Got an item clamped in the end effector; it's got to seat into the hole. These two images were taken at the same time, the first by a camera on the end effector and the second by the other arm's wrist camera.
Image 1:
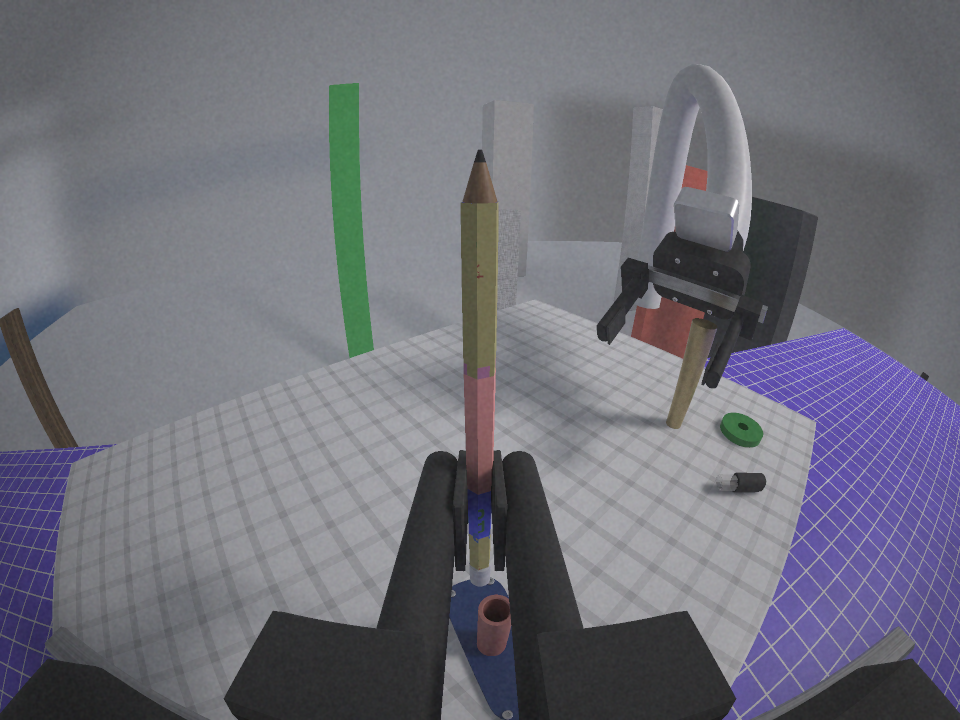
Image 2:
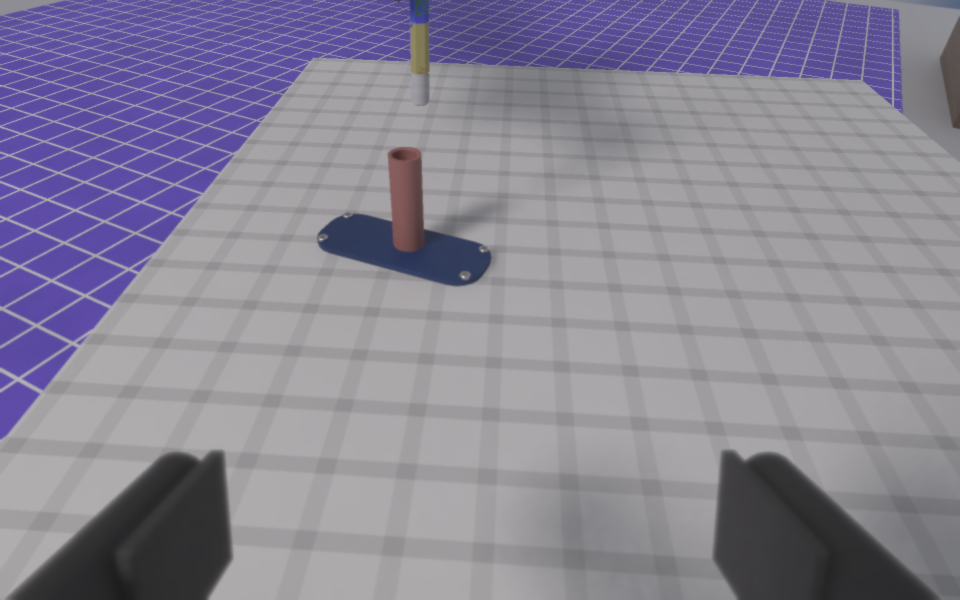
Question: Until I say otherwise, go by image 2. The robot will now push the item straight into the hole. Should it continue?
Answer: No. Move the item 7.6 mm left and 1.8 mm towards the camera. Then slide it straight in.
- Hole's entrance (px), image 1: (496, 609)
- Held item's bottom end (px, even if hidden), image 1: (479, 579)
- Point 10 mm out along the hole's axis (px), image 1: (497, 600)
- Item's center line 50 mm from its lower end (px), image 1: (479, 491)
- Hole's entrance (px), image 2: (404, 154)
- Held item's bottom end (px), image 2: (420, 103)
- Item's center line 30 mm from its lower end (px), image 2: (419, 27)
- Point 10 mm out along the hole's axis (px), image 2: (403, 132)
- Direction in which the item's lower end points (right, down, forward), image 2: [-0.04, 0.79, 0.61]
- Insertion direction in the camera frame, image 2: [-0.02, 0.78, 0.62]
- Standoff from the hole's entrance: 21.4 mm
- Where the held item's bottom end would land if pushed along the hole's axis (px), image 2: (422, 151)
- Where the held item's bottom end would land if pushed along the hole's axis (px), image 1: (478, 602)
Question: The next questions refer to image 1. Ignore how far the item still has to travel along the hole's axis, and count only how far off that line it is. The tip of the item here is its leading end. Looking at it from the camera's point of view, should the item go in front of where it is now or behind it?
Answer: front
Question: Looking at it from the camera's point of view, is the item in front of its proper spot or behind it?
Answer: behind
